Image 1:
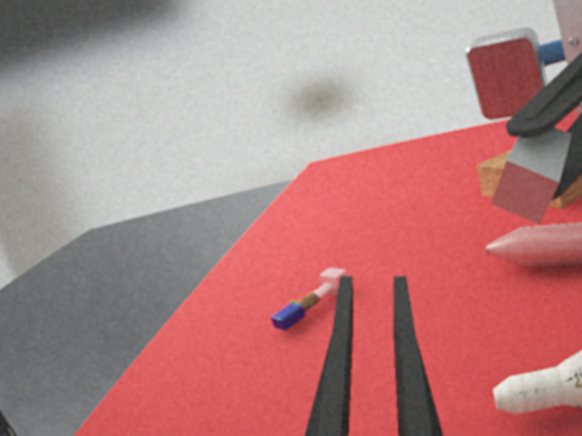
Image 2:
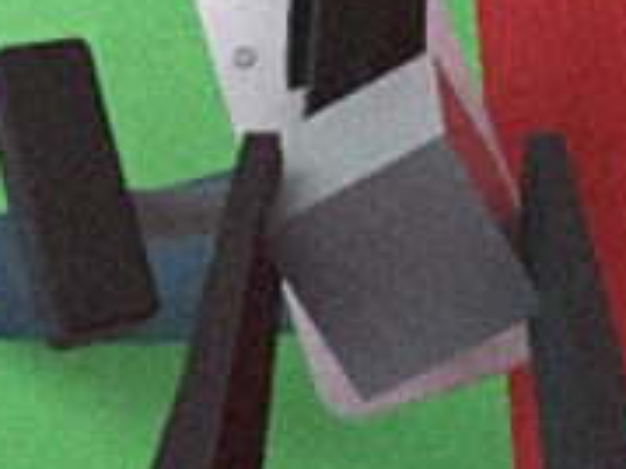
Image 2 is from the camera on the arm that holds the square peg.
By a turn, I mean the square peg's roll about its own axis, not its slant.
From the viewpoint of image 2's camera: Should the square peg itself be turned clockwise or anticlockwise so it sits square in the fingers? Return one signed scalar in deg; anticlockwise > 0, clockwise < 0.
-30
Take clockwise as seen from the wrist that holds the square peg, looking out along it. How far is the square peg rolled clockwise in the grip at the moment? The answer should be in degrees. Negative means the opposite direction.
-30
